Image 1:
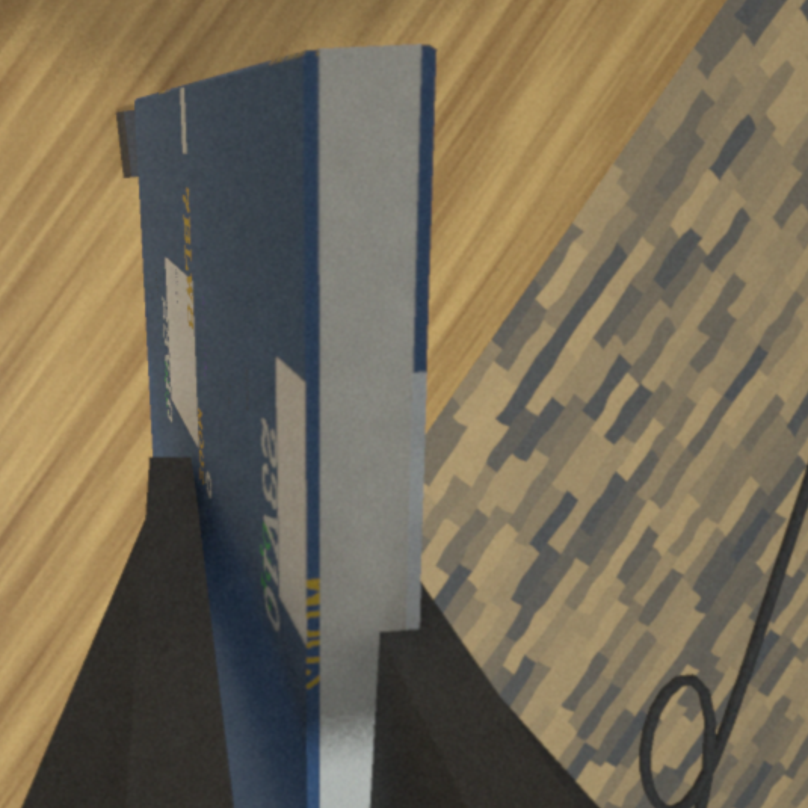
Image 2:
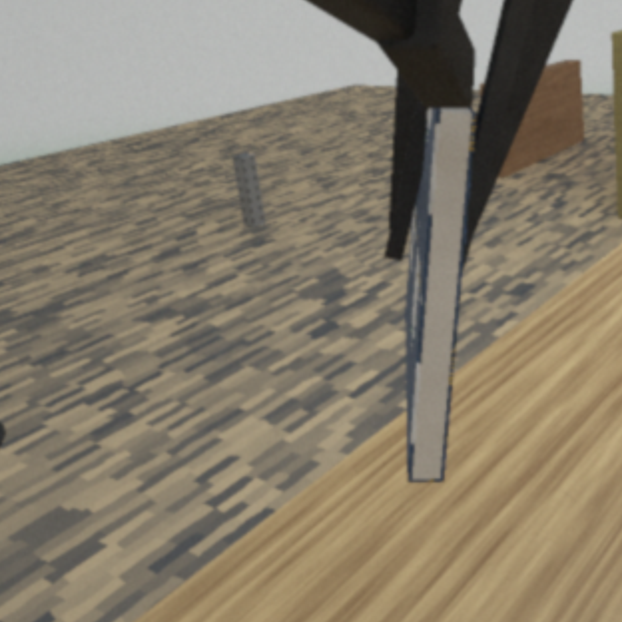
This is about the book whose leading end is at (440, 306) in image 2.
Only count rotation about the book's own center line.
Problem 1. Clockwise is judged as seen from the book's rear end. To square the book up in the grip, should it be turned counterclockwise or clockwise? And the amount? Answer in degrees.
8 degrees counterclockwise

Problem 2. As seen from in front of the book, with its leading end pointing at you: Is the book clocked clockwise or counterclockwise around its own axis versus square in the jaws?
counterclockwise
